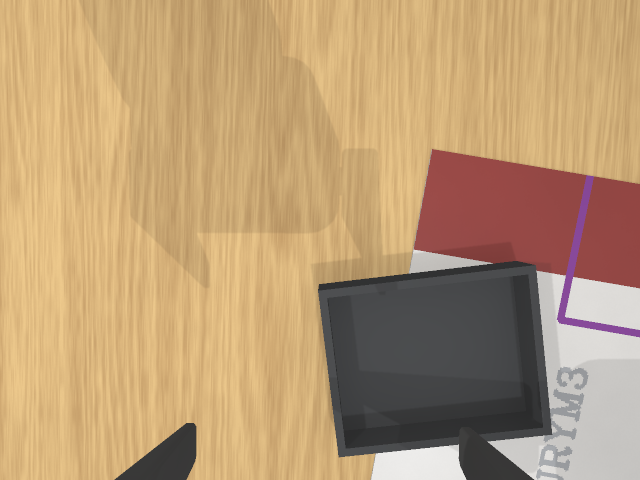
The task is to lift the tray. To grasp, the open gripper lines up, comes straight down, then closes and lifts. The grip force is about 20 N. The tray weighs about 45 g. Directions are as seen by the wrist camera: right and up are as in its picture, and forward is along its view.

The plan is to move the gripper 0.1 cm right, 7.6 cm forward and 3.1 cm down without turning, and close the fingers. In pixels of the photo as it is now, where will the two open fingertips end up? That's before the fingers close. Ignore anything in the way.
(244, 424) and (409, 427)

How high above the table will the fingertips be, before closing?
0.8 cm

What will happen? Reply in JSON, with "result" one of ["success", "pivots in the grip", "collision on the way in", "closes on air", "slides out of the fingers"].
{"result": "collision on the way in"}
